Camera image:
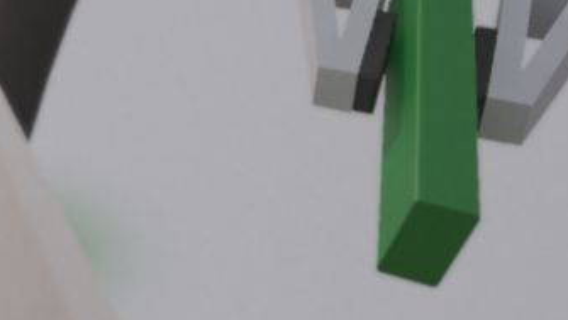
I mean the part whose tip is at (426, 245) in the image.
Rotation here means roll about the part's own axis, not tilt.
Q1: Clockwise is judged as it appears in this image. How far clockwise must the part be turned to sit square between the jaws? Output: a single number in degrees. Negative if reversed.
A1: -11.4
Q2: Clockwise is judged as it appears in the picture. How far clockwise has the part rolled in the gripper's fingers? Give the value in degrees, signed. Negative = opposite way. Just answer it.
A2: 11.4
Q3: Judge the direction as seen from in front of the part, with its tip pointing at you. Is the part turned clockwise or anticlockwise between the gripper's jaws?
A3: Clockwise
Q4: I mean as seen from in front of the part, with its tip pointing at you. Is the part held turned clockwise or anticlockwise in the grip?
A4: Clockwise
